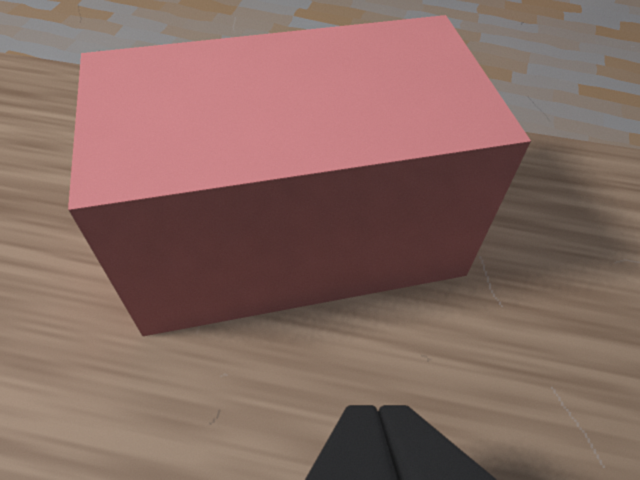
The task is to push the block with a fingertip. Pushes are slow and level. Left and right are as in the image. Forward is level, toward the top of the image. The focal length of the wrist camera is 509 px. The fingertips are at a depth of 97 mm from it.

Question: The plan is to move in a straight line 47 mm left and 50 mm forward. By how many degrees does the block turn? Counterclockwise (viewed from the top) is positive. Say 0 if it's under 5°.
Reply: -18

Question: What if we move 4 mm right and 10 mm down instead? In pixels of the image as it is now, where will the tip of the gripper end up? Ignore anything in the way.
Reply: [390, 443]

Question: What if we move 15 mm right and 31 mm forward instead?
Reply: [431, 289]
